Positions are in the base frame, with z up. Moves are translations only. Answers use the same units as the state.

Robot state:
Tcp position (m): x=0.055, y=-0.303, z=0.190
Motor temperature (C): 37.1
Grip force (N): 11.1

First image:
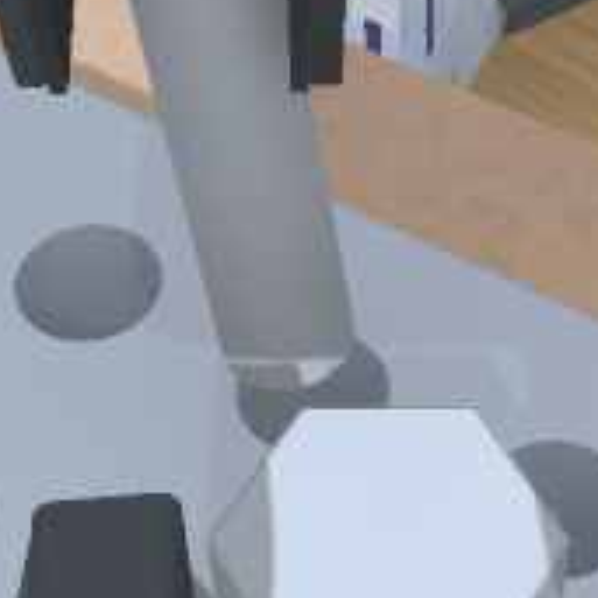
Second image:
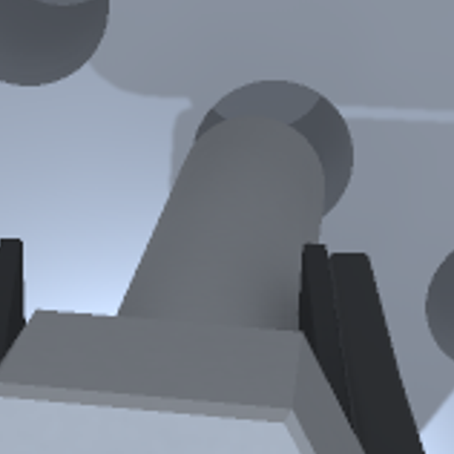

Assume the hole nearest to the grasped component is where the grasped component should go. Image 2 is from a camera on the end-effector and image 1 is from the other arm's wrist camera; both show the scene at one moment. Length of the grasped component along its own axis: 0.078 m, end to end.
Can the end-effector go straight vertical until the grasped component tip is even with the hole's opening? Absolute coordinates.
x=0.055, y=-0.303, z=0.181
